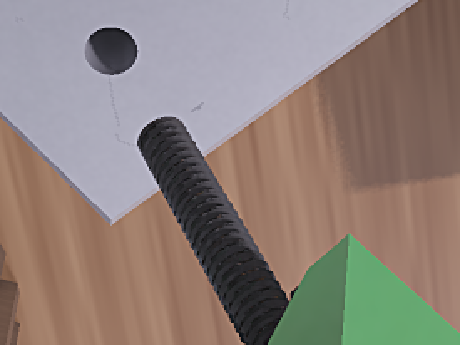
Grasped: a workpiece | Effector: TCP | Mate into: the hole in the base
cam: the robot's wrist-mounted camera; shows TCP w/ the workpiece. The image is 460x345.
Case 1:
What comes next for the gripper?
Swing the workpiece's tail end 21.5° left and 10.0° toward the camera, pivoting on its tip. Move the workpiece 4 mm left. Then guide it straight in.

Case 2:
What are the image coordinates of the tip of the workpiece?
(160, 135)

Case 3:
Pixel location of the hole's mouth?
(111, 51)

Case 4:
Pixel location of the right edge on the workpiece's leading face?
(184, 131)

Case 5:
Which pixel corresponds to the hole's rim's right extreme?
(137, 52)

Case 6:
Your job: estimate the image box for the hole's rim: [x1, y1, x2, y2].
[84, 27, 137, 75]

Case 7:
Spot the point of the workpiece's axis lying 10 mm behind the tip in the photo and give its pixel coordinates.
(211, 224)

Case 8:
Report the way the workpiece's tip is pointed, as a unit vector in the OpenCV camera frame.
[-0.41, -0.52, 0.75]

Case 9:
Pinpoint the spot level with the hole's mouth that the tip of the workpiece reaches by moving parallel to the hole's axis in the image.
(162, 51)

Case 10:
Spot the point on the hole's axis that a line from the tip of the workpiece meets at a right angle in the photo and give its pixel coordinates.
(102, 135)

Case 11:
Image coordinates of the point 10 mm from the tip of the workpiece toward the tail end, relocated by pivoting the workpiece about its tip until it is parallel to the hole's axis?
(159, 208)
